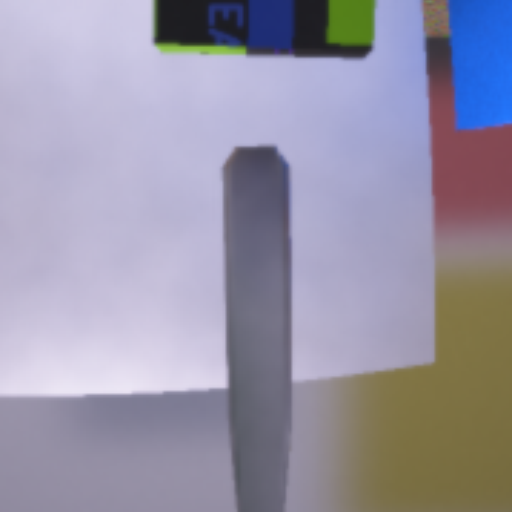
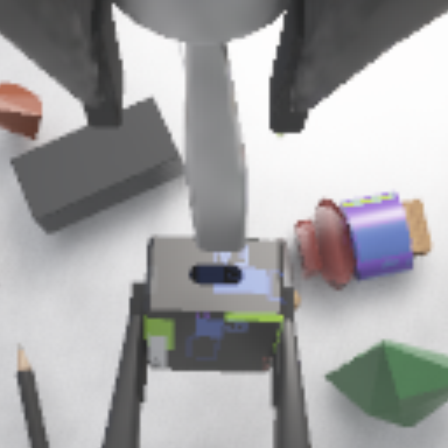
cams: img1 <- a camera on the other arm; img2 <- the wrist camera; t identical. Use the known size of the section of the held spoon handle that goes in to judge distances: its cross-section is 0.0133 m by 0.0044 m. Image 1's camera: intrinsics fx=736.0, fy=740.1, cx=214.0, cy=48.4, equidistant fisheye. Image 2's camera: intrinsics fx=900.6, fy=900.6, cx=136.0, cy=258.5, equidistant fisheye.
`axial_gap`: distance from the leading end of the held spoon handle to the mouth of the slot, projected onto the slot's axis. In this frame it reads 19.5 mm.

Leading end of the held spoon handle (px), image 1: (255, 146)
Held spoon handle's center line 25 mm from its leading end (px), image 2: (219, 219)
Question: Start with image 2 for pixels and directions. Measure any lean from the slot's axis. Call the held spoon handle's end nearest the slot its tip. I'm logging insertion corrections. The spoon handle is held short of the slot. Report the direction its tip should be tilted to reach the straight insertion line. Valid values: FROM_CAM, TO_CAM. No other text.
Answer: TO_CAM
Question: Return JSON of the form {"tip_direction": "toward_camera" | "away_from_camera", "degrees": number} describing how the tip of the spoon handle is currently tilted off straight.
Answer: {"tip_direction": "away_from_camera", "degrees": 13}
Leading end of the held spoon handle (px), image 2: (221, 247)
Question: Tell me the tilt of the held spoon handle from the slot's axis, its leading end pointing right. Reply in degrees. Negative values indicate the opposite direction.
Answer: 3
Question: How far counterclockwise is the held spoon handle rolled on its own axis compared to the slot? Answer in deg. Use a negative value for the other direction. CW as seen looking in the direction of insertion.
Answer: 0
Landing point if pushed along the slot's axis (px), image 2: (218, 279)
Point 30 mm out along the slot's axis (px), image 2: (221, 222)
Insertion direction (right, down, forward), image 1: [0.02, -0.99, -0.14]
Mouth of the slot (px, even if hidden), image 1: (261, 46)
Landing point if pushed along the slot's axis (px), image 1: (258, 47)
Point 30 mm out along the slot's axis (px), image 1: (256, 194)
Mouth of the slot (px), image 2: (216, 274)
